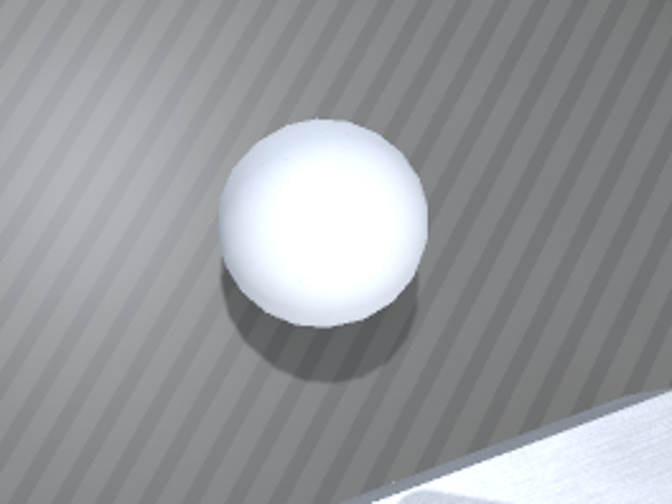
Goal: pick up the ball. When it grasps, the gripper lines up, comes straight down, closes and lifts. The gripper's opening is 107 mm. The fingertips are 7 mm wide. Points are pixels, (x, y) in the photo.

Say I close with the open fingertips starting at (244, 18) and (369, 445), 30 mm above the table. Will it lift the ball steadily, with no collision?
Yes
